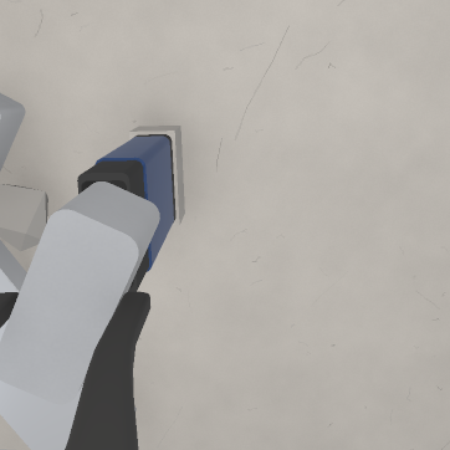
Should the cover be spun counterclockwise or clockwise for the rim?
Counterclockwise
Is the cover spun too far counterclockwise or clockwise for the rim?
Clockwise
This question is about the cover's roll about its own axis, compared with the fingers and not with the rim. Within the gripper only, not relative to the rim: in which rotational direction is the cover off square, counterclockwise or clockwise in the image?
Clockwise
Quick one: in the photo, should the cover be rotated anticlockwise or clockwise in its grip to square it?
It should be rotated anticlockwise in its grip.
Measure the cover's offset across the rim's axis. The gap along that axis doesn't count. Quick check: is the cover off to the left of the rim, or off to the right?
It's off to the right.
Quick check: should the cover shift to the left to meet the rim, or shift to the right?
It should shift to the left.
